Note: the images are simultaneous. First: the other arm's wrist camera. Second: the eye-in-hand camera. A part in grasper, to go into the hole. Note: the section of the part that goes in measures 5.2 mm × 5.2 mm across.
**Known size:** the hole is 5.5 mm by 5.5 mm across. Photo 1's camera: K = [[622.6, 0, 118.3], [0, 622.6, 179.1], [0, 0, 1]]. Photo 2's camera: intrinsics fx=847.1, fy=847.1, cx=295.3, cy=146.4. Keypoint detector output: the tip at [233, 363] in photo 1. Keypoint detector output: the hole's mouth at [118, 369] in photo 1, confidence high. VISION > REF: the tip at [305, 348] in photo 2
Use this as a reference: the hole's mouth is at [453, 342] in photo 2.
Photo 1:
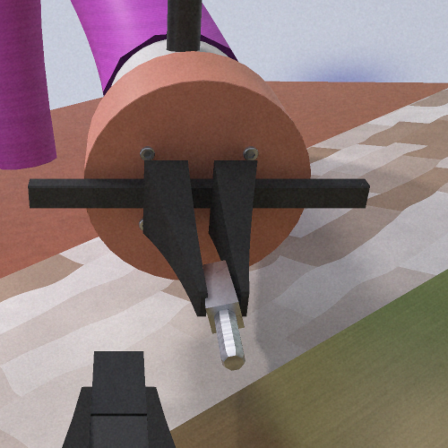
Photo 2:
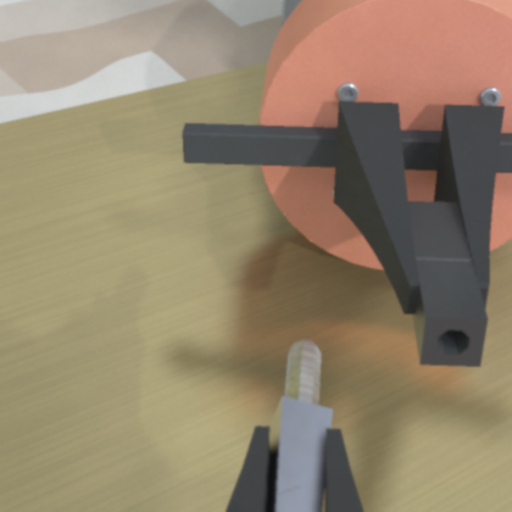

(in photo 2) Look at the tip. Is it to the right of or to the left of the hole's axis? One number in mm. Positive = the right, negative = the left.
-25.4

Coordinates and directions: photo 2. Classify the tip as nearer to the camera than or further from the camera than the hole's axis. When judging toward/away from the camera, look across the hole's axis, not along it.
Nearer

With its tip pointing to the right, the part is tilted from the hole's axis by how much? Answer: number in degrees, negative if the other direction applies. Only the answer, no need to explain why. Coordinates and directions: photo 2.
2
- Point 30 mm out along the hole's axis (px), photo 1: [118, 285]
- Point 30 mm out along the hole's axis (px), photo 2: [482, 483]
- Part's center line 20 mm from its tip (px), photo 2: [298, 441]
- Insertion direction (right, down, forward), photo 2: [0.03, -0.46, 0.89]
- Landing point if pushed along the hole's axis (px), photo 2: [305, 339]
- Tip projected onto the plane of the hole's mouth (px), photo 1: [235, 371]
